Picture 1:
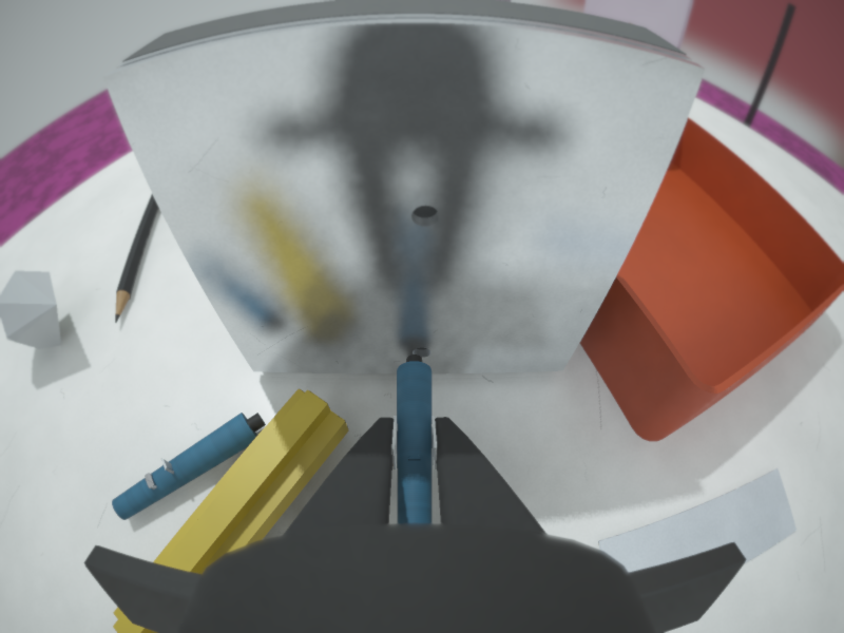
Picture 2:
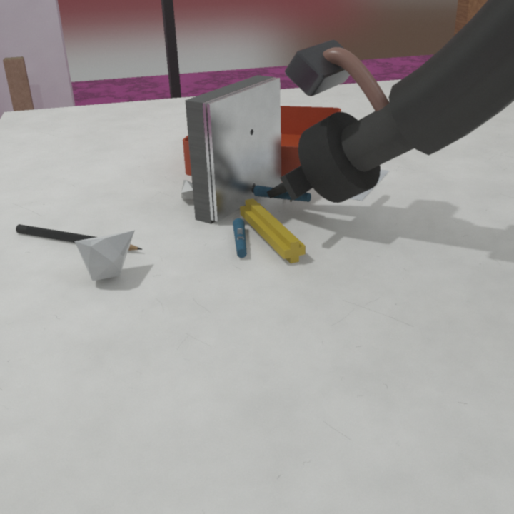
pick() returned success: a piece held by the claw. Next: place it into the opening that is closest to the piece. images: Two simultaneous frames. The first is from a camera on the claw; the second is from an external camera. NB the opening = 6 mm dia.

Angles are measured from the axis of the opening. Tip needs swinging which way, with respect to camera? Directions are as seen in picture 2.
Toward the camera.

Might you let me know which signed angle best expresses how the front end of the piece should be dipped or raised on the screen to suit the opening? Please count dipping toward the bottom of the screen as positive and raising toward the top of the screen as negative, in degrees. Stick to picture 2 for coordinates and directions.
-4°

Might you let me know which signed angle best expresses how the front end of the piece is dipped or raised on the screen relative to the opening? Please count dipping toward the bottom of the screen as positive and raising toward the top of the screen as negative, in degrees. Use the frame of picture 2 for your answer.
+4°

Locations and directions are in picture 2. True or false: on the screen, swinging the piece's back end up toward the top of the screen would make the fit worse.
True

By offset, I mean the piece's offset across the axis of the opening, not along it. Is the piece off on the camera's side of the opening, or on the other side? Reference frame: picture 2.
the camera's side

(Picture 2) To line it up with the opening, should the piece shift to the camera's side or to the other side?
the other side

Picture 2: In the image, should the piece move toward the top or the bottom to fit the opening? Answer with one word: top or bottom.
top

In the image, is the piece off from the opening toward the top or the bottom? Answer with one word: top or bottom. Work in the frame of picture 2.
bottom
